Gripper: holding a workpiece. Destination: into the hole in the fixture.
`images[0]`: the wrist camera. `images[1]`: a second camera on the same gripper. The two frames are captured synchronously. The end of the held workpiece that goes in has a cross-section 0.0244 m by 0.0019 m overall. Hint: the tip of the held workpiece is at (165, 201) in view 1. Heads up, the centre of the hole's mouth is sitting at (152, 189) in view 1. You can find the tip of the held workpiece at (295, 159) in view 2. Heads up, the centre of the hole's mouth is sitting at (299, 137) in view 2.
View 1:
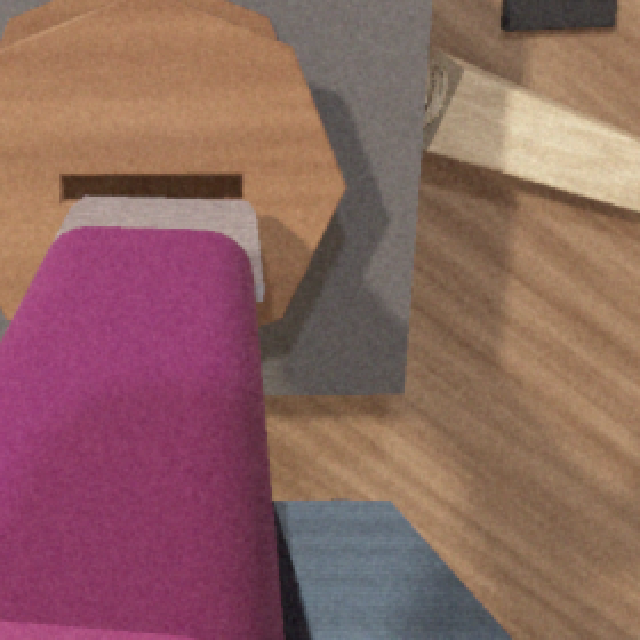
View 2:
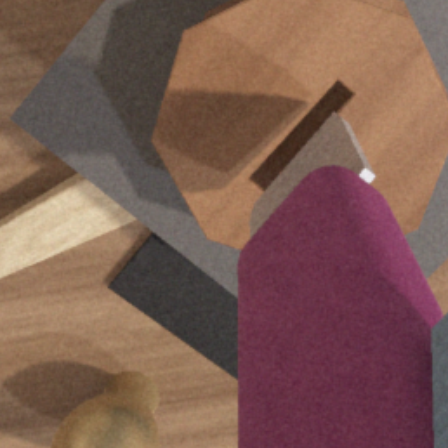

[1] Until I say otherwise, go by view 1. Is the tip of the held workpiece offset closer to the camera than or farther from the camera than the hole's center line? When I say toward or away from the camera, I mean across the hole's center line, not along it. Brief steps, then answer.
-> View 1: tip at (165, 201), hole at (152, 189)
View 2: tip at (295, 159), hole at (299, 137)
Let g be the gap along the axis, d the offset away from view 1's camera, and s the offset to the right in view 1
s ≈ 1.5 mm
In view 1 it looks 2.0 mm out along the axis: 0.34 g + 0.94 d - 0.01 s = 2.0
In view 2 it looks 4.0 mm out along the axis: 0.31 g - 0.26 d + 0.91 s = 4.0
Solving: g = 7.9 mm, d = -0.7 mm
Answer: Closer
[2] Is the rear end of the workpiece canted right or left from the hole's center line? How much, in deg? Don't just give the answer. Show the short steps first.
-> Tip at (165, 201)
50 mm back along its center line: (138, 334)
If it were straight, that would be at (200, 383)
The difference has a component of 51.8 px left
At about 10.42 px/mm, that's 51.8 / 10.42 = 5.0 mm
Its rear end leans asin(5.0 / 50) = 6° that way, so its tip points right
Answer: Left, 6°
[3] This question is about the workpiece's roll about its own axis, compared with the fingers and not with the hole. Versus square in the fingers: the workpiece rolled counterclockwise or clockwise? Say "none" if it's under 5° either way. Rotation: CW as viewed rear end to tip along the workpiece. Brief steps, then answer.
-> Across its tip, its midline runs from (85, 199) to (247, 204)
Square in the fingers, that would run from (85, 199) to (247, 203)
So it's rolled about 0°
Answer: none
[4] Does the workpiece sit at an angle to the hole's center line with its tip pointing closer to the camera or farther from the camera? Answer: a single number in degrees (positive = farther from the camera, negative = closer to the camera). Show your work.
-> Tip at (165, 201)
50 mm back along its center line: (138, 334)
If it were straight, that would be at (200, 383)
The difference has a component of 55.5 px closer to the camera
At about 9.43 px/mm, that's 55.5 / 9.43 = 5.9 mm
Its rear end leans asin(5.9 / 50) = 7° that way, so its tip points farther from the camera
Answer: 7
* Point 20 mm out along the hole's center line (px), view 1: (161, 241)
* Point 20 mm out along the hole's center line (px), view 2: (290, 172)
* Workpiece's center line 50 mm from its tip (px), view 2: (322, 276)
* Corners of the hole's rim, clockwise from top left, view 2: (337, 80), (353, 94), (263, 192), (247, 179)
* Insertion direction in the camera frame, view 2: [0.02, -0.25, 0.97]
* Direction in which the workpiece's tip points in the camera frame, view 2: [-0.14, -0.23, 0.96]
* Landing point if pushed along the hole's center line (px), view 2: (299, 145)
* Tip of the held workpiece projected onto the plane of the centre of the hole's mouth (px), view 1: (161, 182)
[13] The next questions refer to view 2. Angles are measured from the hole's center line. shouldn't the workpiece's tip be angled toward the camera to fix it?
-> yes
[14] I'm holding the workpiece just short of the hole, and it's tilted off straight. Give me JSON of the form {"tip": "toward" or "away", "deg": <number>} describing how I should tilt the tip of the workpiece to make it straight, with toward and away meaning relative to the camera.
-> {"tip": "toward", "deg": 4}
